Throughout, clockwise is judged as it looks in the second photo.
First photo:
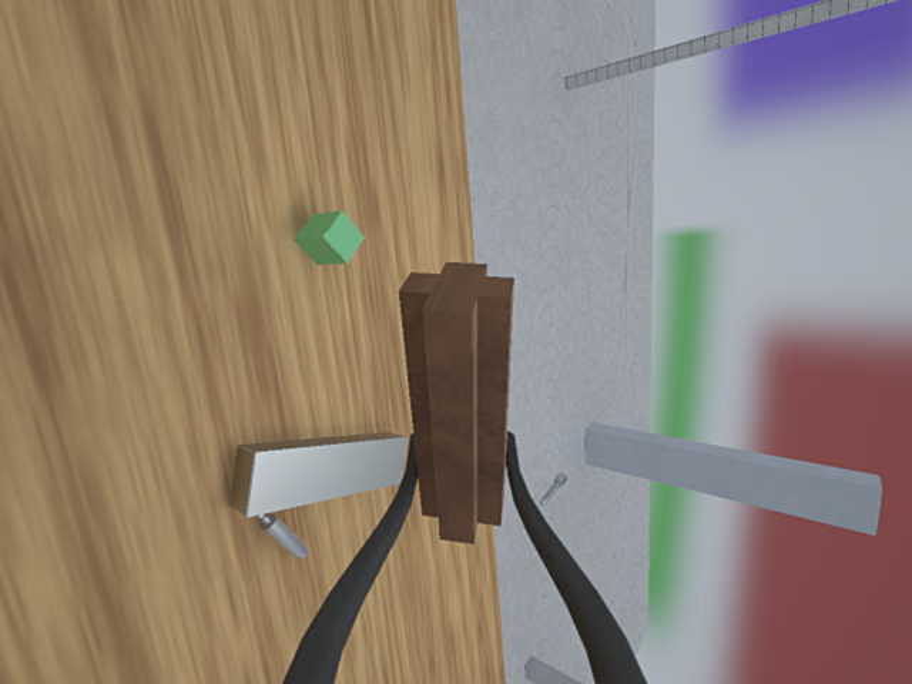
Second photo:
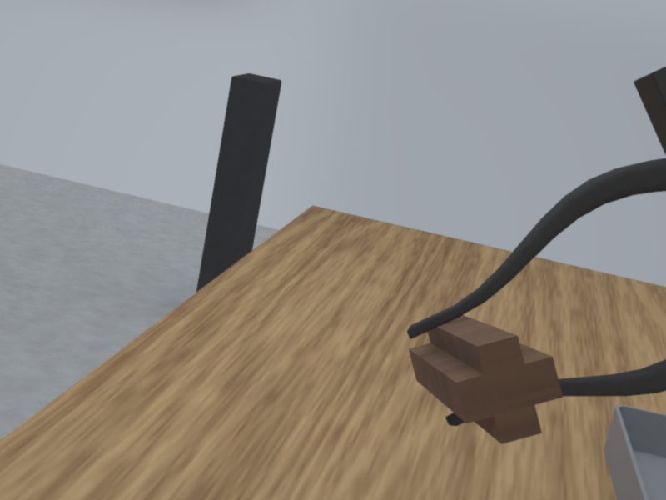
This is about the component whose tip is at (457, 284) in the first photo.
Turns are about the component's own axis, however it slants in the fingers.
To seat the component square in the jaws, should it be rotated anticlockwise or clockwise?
Anticlockwise

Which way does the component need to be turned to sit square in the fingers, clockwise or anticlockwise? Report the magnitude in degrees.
Anticlockwise, 10°
